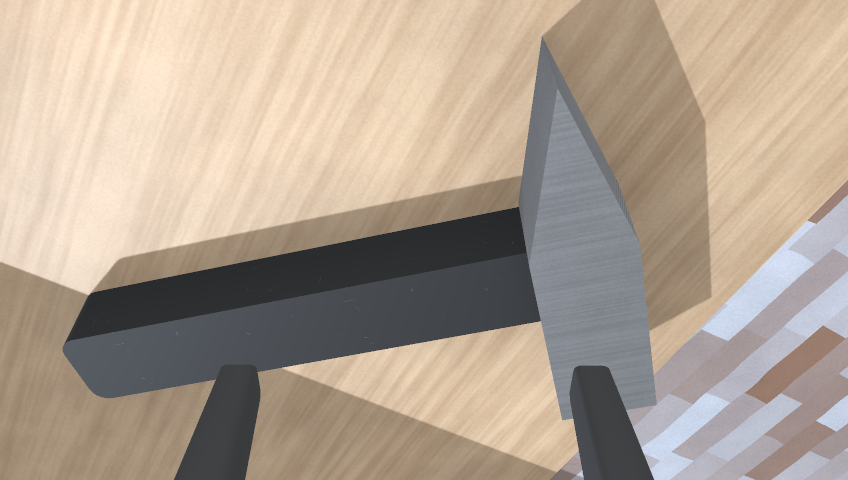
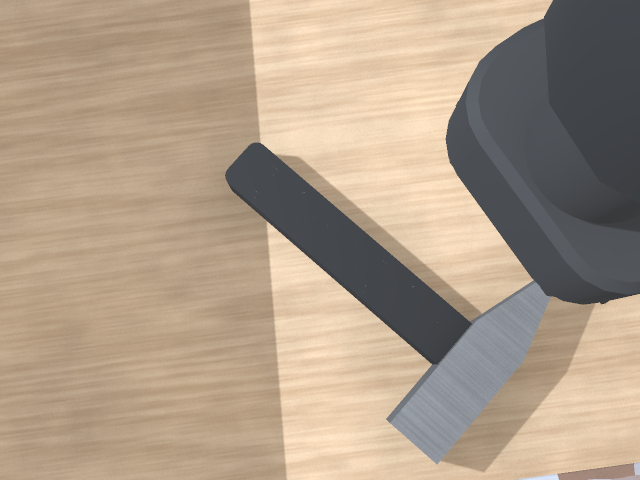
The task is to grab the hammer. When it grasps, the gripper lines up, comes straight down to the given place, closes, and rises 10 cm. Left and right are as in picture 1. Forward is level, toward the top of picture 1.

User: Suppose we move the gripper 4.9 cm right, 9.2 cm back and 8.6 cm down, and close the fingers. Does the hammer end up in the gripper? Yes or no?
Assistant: No

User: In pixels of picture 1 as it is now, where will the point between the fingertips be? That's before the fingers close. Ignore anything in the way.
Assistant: [558, 377]
